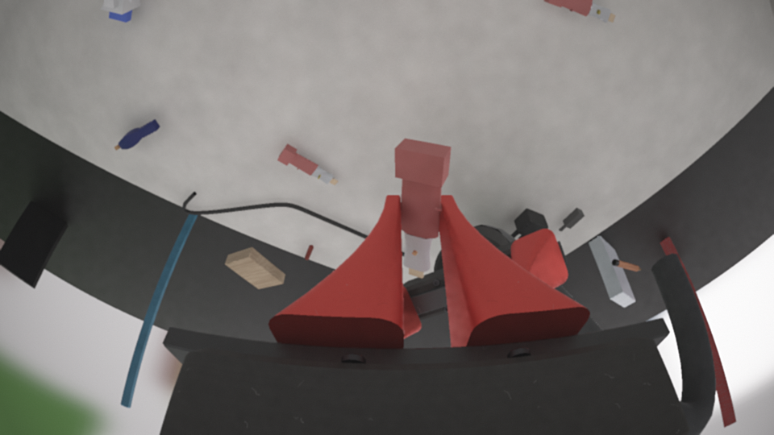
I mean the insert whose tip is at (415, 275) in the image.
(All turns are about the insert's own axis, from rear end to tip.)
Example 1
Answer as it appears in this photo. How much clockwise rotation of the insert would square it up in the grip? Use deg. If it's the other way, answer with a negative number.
-23
